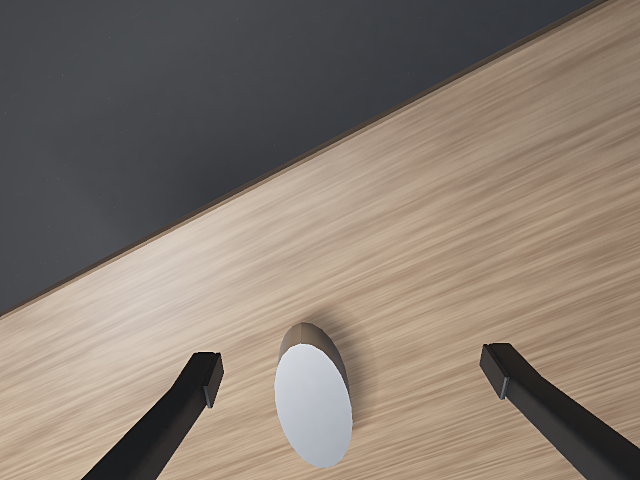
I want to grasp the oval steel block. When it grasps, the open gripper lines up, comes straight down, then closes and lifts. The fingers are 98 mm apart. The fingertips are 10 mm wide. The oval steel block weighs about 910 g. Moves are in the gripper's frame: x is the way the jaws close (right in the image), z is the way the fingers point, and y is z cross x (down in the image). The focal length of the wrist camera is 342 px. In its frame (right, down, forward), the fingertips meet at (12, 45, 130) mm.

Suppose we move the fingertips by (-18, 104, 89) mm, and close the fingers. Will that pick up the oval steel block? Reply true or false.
true

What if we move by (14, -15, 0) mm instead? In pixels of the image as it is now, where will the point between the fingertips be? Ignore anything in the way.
(389, 324)

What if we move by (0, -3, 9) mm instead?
(349, 336)

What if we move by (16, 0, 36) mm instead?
(377, 303)

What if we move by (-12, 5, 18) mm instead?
(319, 338)

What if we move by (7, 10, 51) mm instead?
(356, 304)

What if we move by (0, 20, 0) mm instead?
(351, 397)

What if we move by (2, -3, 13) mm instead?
(352, 330)
